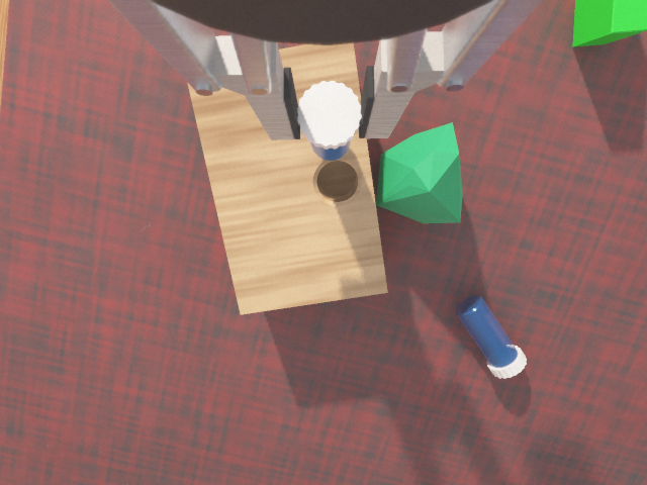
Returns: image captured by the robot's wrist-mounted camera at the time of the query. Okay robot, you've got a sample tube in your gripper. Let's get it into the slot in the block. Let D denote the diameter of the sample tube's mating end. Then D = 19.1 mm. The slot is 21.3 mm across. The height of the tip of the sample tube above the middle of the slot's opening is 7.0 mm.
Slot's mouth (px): (337, 182)
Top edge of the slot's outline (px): (337, 160)
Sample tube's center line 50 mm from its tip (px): (329, 114)
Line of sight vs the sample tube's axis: 11.1 deg
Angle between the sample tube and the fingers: 5.7 deg
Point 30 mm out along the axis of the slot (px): (338, 189)
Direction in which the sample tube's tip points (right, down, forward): [0.03, -0.03, 1.00]
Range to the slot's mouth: 22.7 cm
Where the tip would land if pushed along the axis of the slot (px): (330, 140)
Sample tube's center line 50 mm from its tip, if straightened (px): (330, 144)
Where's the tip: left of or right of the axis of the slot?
Left
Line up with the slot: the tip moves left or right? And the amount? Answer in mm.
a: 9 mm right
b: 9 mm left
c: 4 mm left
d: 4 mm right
d
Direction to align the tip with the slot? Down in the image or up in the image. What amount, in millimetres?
Down, 21 mm
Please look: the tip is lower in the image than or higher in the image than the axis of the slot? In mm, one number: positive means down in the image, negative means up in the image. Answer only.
-21
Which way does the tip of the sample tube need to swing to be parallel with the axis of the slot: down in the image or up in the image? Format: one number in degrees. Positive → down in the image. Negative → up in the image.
-12.2
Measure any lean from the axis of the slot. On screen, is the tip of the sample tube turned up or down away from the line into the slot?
down
